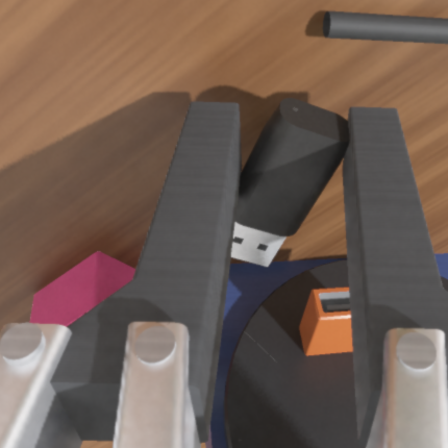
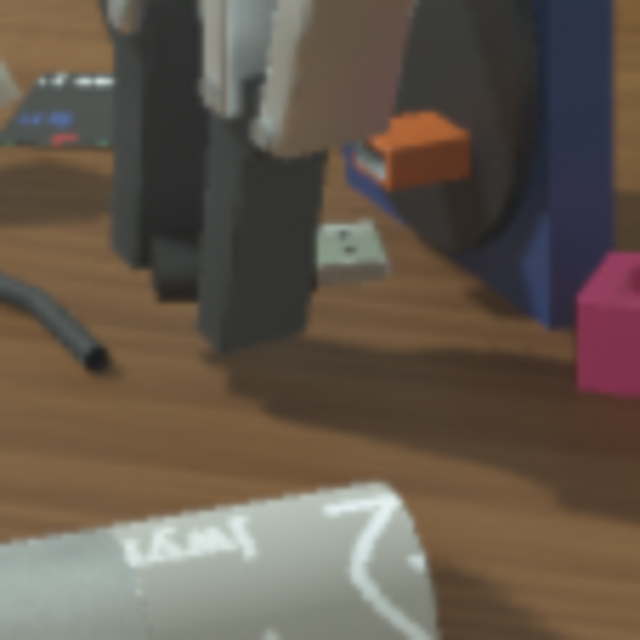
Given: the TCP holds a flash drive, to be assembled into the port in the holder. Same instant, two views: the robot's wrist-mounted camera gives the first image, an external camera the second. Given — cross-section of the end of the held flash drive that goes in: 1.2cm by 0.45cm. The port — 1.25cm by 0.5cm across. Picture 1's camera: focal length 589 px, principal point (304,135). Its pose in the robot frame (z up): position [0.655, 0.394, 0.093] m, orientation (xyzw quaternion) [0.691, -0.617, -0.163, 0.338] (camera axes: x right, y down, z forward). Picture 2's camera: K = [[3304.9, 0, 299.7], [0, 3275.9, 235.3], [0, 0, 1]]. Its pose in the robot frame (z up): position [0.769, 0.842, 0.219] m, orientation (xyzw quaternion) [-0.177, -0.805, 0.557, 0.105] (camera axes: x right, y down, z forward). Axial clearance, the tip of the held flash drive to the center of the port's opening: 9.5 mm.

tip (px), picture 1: (241,251)
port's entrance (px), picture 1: (347,301)
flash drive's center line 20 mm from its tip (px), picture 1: (277,189)
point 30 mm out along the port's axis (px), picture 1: (384,212)
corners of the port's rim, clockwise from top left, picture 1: (318,293), (370,289), (377,309), (323,313)
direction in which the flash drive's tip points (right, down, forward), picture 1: [-0.40, 0.71, 0.58]
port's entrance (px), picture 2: (370,157)
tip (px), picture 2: (379,251)
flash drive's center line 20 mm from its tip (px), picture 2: (262,260)
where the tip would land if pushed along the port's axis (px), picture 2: (431,241)
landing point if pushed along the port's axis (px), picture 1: (236,278)
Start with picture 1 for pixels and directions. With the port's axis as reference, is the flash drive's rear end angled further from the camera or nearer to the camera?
further
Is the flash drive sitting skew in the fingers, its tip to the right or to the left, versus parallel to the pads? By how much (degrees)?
22° left
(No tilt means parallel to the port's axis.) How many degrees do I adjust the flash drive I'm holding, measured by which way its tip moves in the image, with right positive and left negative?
12°
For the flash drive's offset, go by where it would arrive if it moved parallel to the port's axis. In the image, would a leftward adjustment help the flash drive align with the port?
No
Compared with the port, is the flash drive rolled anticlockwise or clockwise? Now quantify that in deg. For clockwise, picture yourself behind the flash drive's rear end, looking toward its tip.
12° clockwise
